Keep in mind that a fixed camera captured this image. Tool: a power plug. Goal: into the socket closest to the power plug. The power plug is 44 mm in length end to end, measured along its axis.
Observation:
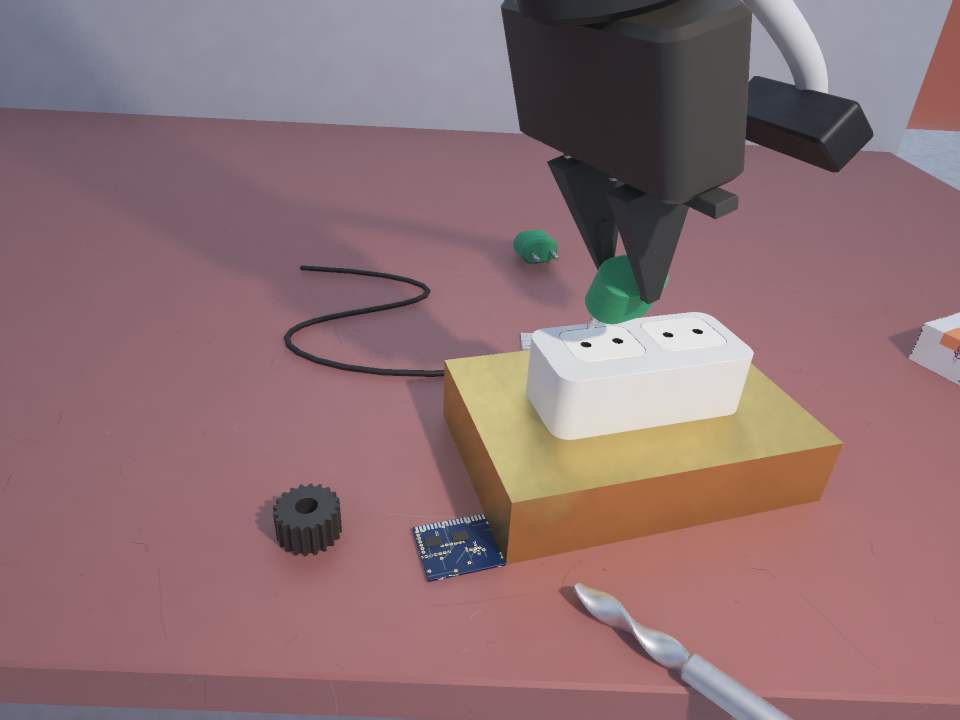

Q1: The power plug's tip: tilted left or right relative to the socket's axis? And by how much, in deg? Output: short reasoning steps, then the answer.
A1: Tip at [605, 322]
30 mm back along its center line: [625, 288]
If it were straight, that would be at [613, 271]
The difference has a component of 14.1 px right
At about 2.01 px/mm, that's 14.1 / 2.01 = 7.0 mm
Its top leans asin(7.0 / 30) = 13° that way, so its tip points left
Answer: 13° left

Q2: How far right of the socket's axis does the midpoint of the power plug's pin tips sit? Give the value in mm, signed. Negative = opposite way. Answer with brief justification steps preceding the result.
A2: Tip at [605, 322], socket at [601, 342]
Gap along the axis ≈ 12.8 mm
Pushed straight in, it lands at [602, 342]
Its miss has a component of 0.2 px right
Scale that way ≈ 1.86 px/mm
Offset = 0.2 / 1.86 = 0.1 mm
Answer: 0.1

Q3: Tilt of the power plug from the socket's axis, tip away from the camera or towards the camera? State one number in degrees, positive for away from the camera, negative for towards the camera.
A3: 24

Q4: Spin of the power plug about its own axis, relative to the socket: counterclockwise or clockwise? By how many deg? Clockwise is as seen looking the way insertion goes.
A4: 10° counterclockwise
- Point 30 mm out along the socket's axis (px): [610, 293]
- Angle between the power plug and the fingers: 29°
